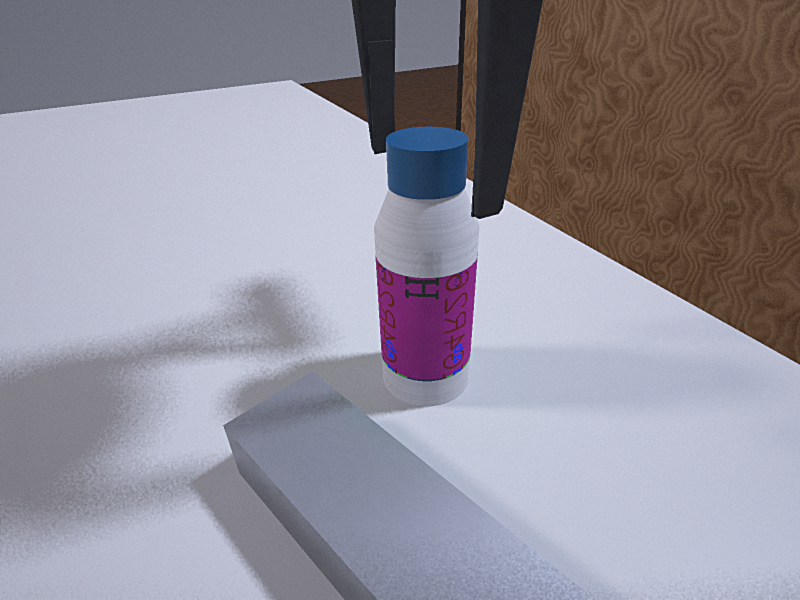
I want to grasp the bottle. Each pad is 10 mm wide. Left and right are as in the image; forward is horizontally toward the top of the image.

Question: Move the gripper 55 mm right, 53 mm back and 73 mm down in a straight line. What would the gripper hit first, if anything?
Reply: The bottle
